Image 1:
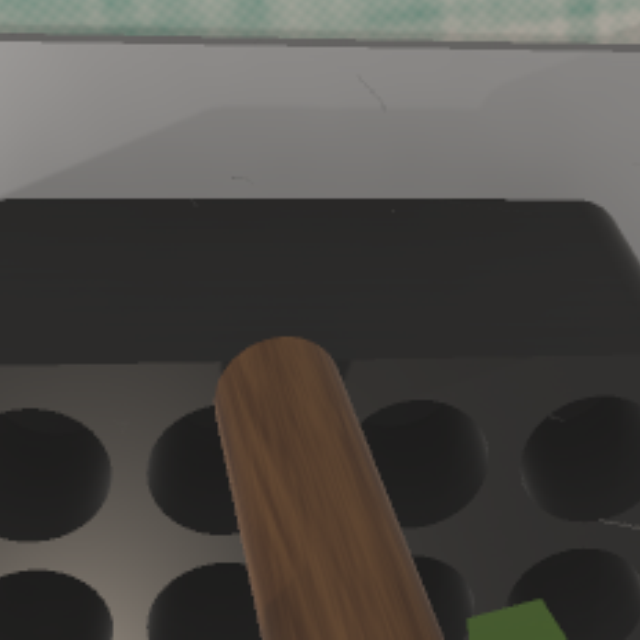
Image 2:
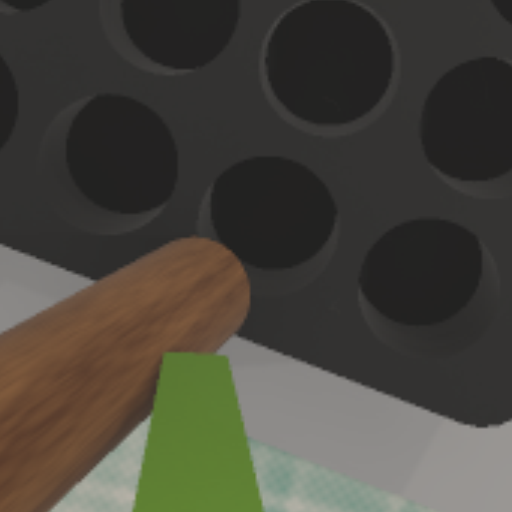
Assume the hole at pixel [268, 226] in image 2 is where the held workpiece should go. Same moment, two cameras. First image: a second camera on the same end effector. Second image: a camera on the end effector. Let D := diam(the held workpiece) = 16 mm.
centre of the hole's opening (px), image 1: [226, 470]
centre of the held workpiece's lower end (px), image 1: [278, 394]
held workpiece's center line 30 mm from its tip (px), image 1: [329, 565]
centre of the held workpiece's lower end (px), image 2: [194, 293]
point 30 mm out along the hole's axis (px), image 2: [257, 264]
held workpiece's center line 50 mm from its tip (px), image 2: [76, 379]
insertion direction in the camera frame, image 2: [0.02, -0.01, 1.00]
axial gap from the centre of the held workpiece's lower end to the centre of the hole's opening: 0.0014 m
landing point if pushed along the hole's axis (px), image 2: [195, 291]
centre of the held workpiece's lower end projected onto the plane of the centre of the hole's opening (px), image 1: [278, 387]

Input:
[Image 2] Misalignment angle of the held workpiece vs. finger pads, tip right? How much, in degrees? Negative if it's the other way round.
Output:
11

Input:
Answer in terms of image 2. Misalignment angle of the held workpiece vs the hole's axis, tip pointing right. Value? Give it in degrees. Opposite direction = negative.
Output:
9

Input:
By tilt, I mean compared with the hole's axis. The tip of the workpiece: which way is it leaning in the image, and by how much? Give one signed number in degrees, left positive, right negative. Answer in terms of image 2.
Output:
-9°

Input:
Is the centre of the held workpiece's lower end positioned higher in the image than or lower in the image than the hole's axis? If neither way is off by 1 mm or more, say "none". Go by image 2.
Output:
lower

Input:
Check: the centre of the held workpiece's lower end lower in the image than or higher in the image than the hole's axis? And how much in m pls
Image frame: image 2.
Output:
lower, 0.0093 m

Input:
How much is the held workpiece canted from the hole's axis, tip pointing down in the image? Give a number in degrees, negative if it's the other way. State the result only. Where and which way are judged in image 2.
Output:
1

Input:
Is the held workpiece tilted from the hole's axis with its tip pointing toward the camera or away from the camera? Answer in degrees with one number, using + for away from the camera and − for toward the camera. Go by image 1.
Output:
2

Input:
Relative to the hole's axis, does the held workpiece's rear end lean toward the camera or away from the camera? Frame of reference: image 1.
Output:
toward
